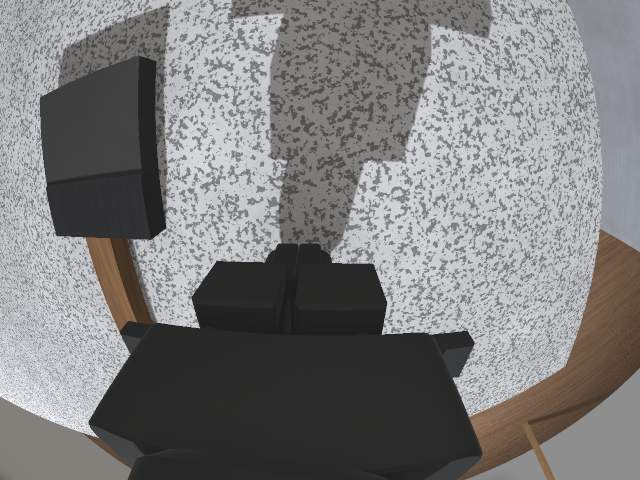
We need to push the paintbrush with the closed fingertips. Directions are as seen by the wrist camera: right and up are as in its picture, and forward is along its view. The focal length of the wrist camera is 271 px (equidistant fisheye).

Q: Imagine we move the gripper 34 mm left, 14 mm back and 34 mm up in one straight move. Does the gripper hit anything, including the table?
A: No

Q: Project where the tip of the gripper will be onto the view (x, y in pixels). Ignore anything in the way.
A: (204, 182)

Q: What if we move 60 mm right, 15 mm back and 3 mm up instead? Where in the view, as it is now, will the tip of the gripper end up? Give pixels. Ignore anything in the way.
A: (462, 268)

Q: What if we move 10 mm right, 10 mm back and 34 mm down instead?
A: (326, 366)
